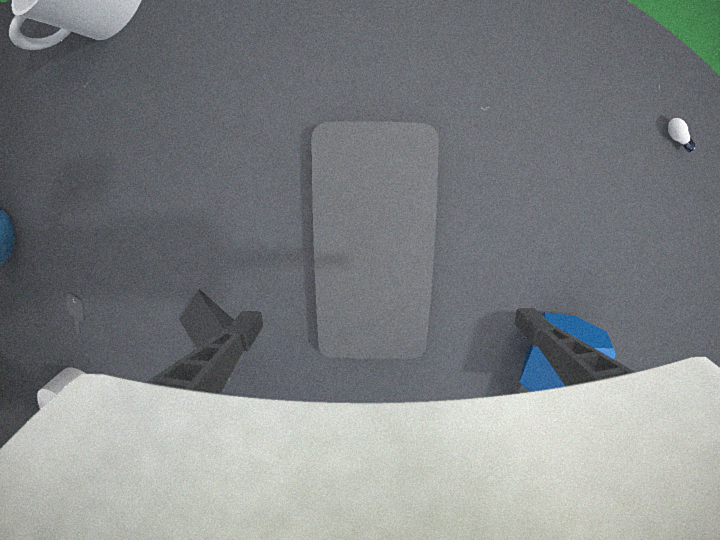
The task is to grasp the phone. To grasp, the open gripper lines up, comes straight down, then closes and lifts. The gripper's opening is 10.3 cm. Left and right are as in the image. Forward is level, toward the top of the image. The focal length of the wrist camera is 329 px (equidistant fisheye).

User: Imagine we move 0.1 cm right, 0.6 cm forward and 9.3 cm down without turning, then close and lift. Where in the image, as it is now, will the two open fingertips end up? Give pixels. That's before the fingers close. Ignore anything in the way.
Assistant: (305, 248) and (461, 247)

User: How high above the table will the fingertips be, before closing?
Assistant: 0.3 cm

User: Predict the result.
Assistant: It's held firmly, and lifts cleanly.

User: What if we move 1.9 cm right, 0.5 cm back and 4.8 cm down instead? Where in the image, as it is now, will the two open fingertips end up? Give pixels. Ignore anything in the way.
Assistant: (323, 288) and (509, 286)

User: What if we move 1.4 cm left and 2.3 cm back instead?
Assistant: (239, 364) and (474, 365)

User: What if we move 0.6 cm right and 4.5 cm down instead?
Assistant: (299, 282) and (492, 280)

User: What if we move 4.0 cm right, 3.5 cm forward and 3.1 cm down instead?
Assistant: (362, 219) and (566, 223)

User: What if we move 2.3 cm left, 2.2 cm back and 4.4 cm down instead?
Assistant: (250, 318) and (436, 318)

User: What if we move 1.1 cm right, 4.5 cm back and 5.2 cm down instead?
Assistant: (315, 348) and (485, 345)

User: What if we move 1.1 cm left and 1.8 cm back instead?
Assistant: (244, 355) and (484, 354)
